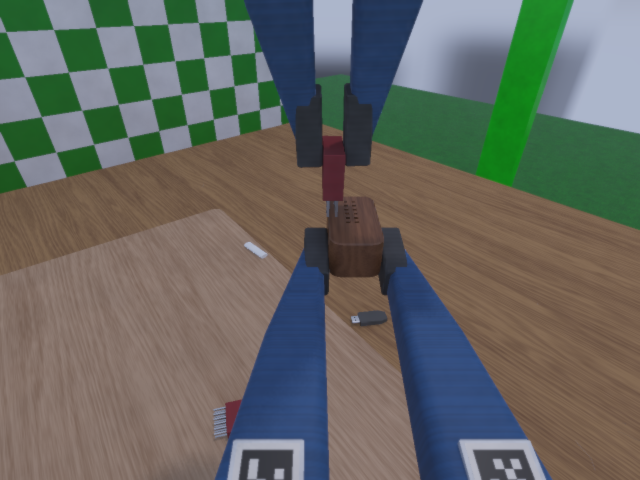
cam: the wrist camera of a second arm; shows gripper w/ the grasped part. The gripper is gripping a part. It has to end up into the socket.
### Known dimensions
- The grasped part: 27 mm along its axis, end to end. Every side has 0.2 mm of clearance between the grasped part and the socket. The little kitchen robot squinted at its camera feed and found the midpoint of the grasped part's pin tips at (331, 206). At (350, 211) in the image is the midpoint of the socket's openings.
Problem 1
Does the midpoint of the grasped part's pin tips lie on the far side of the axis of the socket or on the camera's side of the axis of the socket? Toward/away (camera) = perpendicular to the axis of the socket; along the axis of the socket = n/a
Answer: far side

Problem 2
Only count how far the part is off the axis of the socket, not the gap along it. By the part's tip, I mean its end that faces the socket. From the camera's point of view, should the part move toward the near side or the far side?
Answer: Toward the near side.
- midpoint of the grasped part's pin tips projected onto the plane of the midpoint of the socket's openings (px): (331, 208)

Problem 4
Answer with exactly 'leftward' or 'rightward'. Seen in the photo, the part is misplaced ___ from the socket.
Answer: leftward
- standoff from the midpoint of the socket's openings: 1 mm
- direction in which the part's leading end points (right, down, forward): [-0.01, 0.82, 0.57]
